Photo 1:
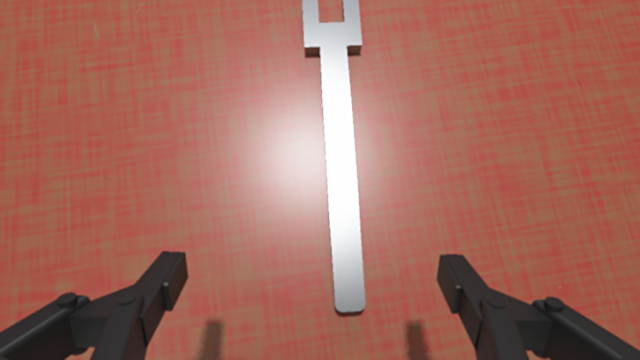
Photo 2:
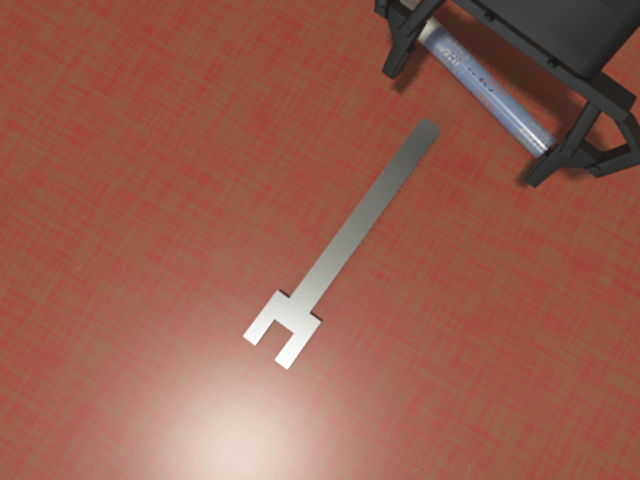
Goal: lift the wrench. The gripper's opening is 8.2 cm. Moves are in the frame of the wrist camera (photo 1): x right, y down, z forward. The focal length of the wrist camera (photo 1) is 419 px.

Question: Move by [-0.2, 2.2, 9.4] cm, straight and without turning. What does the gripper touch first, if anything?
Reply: The table
